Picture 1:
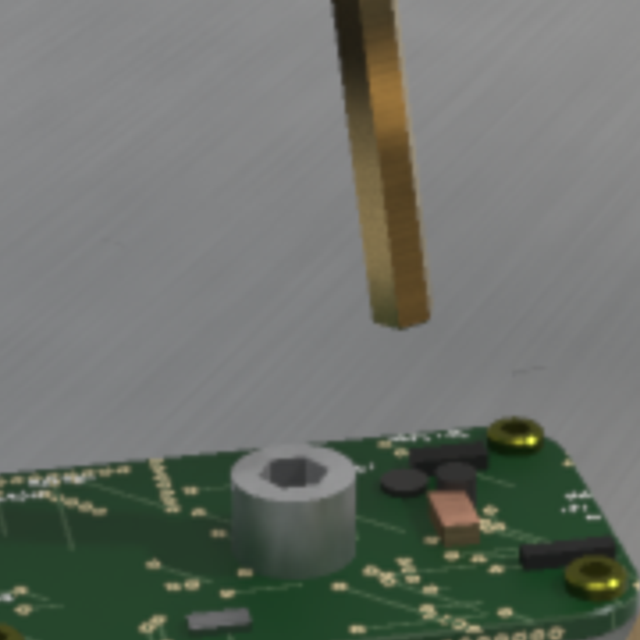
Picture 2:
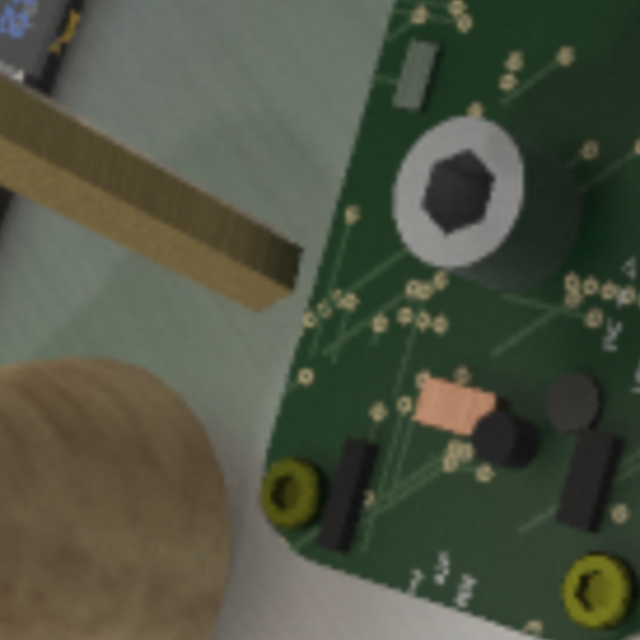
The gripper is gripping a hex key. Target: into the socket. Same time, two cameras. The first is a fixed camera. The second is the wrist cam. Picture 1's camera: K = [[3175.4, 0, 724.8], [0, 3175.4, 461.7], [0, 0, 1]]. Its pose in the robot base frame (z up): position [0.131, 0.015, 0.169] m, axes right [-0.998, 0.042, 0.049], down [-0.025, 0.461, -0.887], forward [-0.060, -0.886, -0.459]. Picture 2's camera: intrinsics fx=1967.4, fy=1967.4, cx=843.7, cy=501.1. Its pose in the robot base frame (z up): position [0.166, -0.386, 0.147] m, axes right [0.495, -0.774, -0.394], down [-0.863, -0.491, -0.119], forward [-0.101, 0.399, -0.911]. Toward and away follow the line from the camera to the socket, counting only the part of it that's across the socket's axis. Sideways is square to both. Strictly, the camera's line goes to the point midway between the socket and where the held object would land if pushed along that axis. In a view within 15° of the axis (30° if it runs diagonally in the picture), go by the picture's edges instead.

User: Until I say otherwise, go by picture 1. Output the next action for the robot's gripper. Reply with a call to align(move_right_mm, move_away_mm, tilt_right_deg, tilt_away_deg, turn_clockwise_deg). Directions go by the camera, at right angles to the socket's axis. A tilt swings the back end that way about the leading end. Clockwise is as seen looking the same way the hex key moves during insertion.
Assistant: align(-11.4, -0.9, 6, 1, 11)

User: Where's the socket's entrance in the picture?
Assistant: (293, 472)

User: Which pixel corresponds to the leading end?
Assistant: (403, 317)

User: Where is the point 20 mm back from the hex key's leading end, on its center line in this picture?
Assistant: (381, 139)

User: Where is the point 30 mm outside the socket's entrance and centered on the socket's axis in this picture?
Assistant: (290, 208)

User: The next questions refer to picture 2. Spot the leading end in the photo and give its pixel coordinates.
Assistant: (270, 271)

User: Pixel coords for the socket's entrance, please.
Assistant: (457, 191)

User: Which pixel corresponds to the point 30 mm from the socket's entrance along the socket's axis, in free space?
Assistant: (212, 79)

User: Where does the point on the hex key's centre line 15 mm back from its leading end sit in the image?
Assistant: (134, 199)

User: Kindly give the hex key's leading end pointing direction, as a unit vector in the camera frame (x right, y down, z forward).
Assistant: [0.36, 0.23, 0.90]

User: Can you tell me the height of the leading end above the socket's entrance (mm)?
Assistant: 17.5

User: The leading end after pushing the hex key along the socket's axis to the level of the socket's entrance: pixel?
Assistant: (407, 318)

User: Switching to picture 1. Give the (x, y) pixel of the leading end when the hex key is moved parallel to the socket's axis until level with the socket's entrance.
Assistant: (403, 467)

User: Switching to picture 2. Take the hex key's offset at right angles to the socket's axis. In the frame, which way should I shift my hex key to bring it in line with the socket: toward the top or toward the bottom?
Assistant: top

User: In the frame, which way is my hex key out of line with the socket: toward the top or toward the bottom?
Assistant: bottom
